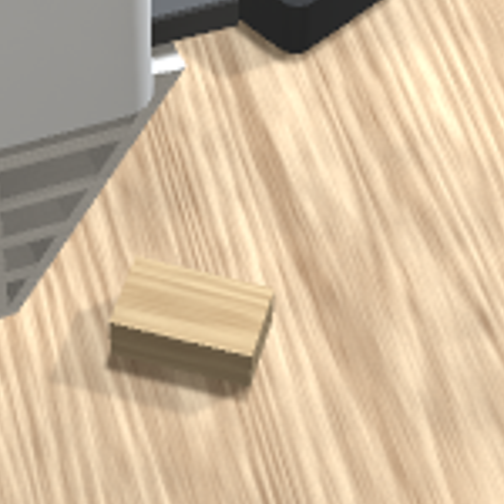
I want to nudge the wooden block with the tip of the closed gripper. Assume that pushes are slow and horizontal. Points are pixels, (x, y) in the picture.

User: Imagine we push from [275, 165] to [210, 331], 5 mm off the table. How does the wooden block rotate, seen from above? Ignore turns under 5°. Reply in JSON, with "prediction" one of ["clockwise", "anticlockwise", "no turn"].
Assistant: {"prediction": "clockwise"}
